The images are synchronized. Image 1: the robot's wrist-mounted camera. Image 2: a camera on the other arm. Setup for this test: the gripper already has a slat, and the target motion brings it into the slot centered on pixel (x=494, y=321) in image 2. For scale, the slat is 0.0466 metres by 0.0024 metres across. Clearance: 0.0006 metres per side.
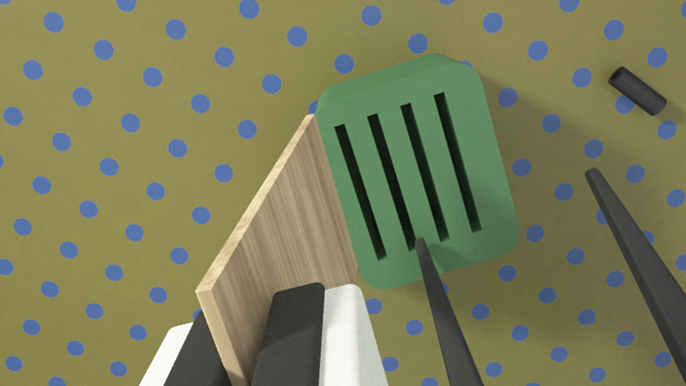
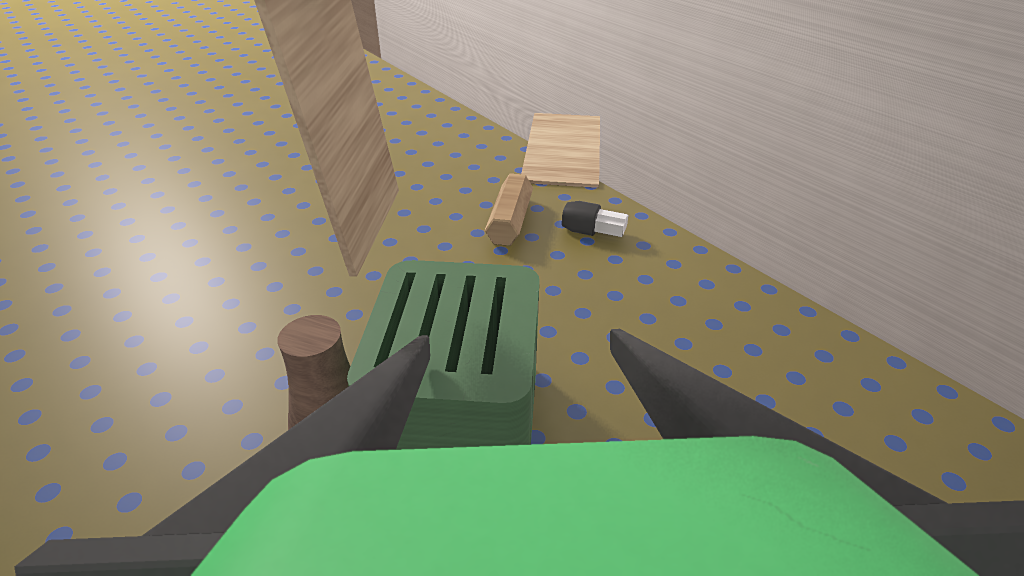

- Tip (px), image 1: (333, 193)
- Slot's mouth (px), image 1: (458, 164)
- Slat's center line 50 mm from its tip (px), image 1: (308, 275)
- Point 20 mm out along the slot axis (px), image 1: (470, 180)
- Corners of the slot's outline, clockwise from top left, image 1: (433, 95), (444, 91), (482, 230), (471, 233)
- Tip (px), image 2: (376, 230)
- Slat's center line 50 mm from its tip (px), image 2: (331, 76)
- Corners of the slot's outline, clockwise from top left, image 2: (496, 276), (506, 277), (492, 374), (480, 373)
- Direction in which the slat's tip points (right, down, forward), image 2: [0.10, 0.76, 0.64]
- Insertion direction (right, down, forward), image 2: [-0.01, 0.78, 0.62]
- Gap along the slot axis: 26.5 mm
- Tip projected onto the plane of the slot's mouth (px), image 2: (386, 295)
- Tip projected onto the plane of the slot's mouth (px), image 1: (334, 170)

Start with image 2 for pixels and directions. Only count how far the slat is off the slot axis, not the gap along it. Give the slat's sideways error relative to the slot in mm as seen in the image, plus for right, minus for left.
-35.1 mm

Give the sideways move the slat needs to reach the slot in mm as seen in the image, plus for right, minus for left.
+35.1 mm

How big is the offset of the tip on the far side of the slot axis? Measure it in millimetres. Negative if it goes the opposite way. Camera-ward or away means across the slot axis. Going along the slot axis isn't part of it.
+18.6

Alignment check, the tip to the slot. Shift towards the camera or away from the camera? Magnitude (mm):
Towards, 18.6 mm

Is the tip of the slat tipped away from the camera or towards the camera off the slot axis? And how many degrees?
Away, 1°

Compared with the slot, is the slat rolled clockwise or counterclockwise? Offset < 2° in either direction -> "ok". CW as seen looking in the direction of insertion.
Clockwise

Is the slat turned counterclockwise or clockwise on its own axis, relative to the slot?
Clockwise

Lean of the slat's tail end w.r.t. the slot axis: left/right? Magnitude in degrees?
Left, 6°

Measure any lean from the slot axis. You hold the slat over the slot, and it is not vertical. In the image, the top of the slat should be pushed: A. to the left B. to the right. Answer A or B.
B
